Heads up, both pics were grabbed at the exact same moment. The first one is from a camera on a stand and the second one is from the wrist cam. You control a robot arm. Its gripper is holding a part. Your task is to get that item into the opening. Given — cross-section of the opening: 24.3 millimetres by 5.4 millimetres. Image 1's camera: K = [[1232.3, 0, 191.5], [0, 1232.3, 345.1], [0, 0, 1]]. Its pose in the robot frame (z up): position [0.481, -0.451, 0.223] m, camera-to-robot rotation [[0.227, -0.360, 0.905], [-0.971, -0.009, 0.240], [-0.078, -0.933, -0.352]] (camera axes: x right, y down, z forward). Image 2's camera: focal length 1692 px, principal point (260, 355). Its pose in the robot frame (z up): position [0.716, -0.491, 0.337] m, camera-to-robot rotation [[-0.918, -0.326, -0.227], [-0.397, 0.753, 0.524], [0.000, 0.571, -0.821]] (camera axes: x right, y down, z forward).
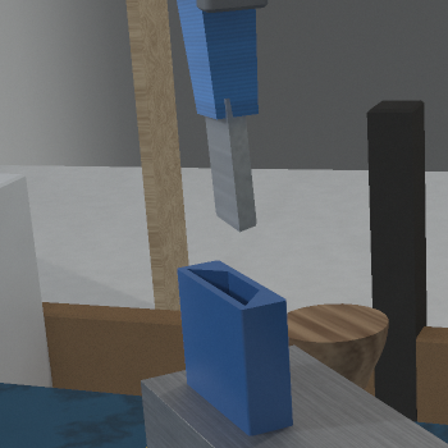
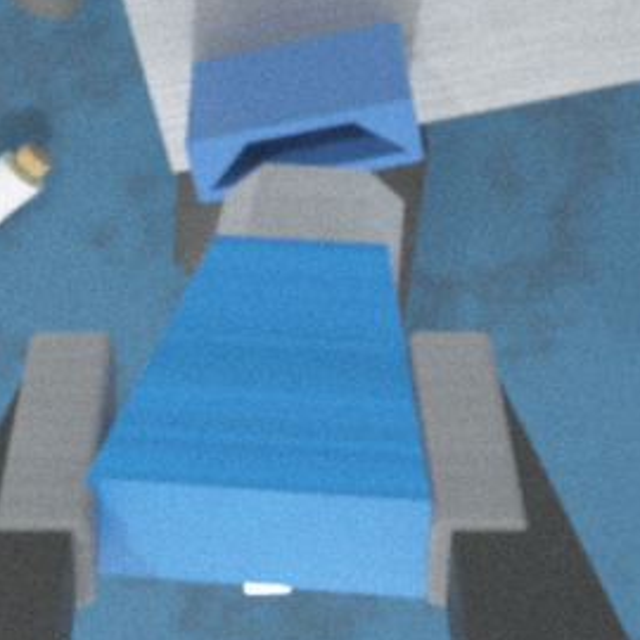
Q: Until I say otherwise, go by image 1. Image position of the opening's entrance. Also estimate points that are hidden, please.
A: (229, 283)

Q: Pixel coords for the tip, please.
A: (238, 222)

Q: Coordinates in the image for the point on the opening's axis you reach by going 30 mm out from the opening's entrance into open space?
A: (216, 104)

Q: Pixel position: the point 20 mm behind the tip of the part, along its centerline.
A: (225, 99)

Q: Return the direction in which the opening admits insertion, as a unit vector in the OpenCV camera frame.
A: [0.08, 0.93, 0.35]

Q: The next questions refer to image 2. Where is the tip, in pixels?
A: (315, 179)

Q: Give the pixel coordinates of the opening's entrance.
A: (304, 151)

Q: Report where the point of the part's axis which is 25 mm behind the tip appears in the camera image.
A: (295, 304)

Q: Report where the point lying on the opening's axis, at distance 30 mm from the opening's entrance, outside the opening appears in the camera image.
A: (310, 289)

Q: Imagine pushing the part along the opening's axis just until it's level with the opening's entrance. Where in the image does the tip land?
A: (313, 135)

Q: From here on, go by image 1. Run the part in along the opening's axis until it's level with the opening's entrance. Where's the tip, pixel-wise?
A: (242, 283)

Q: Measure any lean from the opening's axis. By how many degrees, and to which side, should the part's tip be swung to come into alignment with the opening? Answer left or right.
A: 2.3 degrees, left

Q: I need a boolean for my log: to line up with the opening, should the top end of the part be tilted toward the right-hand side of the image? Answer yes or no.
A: yes

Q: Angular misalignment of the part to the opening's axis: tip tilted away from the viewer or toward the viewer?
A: Toward

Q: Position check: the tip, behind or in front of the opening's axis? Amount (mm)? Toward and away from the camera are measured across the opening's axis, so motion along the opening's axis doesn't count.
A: In front, 0.6 mm

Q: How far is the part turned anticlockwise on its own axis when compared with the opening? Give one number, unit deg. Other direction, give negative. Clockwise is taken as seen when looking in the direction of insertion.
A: -12.6

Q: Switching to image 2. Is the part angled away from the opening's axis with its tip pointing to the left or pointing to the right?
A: Right

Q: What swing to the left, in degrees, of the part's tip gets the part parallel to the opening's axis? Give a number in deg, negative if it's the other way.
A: 6.2
